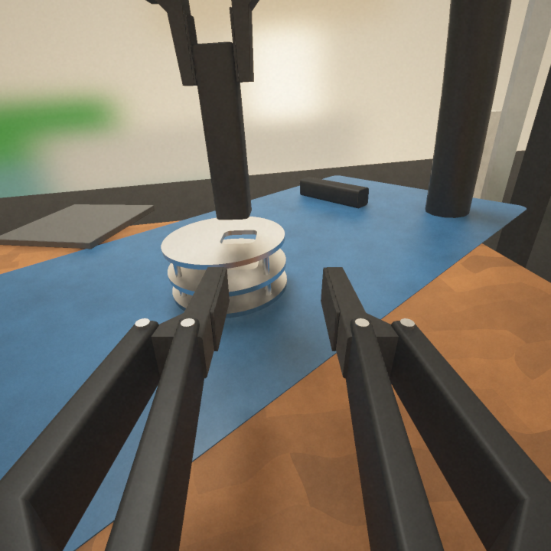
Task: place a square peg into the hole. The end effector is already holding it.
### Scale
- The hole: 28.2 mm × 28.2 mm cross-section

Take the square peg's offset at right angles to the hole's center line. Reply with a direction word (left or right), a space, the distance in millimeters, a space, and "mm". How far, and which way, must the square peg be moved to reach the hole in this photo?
right 1.2 mm
